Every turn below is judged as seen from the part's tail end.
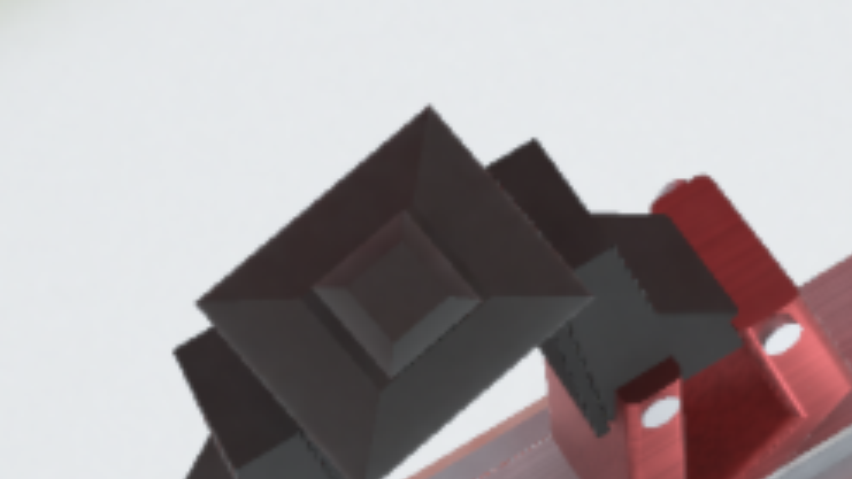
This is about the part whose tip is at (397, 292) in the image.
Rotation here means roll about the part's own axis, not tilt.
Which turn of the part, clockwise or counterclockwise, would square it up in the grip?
counterclockwise
